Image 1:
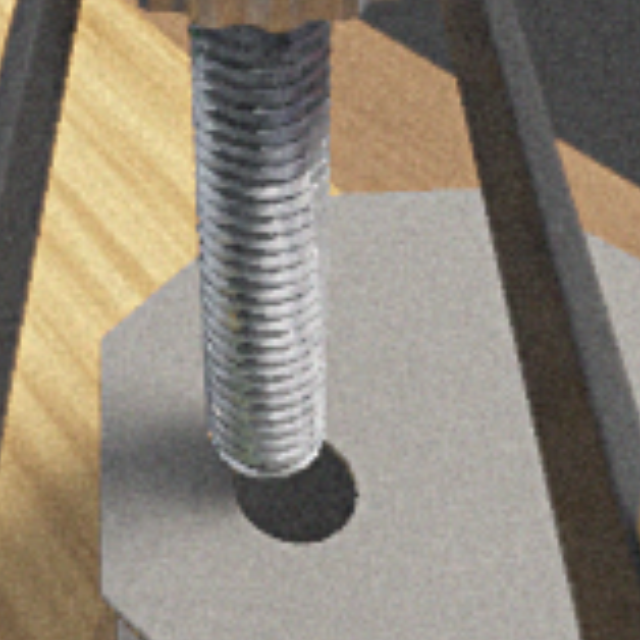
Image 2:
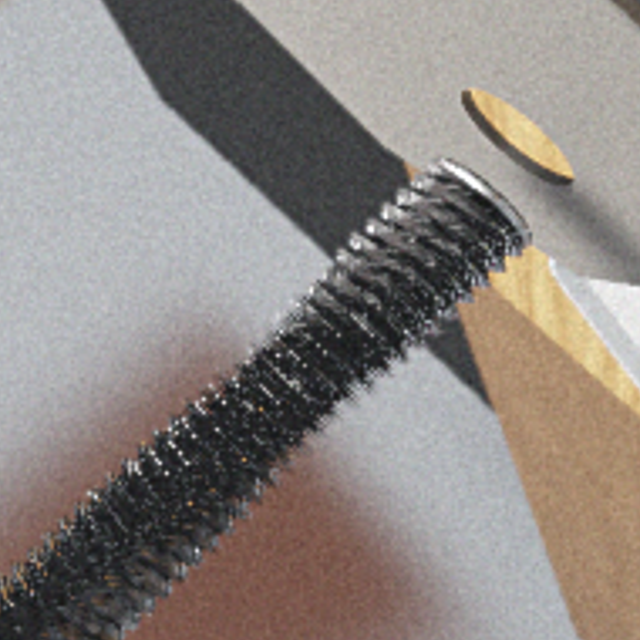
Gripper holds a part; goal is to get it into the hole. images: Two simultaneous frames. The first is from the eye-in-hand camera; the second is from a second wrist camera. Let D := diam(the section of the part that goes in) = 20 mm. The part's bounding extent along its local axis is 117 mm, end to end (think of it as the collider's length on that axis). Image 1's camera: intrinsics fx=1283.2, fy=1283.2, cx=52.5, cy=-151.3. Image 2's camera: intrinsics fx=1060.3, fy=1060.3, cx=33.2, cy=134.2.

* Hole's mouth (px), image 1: [294, 485]
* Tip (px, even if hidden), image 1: [265, 428]
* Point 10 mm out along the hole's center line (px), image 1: [294, 446]
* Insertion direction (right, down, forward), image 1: [0.09, 0.87, 0.48]
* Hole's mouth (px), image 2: [515, 137]
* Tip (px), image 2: [483, 198]
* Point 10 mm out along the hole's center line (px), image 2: [467, 183]
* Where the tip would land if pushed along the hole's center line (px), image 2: [525, 159]
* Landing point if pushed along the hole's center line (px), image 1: [265, 462]

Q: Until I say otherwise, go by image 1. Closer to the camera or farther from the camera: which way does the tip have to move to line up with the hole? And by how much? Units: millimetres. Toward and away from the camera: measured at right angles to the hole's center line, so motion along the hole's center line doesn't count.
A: 4 mm closer

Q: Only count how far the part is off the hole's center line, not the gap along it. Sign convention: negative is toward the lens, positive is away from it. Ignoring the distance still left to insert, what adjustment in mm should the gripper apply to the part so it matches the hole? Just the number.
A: -4

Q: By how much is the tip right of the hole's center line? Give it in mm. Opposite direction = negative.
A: -5

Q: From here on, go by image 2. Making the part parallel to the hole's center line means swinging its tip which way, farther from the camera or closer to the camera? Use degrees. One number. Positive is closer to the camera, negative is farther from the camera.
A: 0

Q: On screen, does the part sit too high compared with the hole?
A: No

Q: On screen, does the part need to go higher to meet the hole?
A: Yes

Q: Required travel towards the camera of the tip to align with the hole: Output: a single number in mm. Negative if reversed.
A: +5

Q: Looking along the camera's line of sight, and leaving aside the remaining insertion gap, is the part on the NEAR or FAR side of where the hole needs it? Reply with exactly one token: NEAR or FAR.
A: FAR
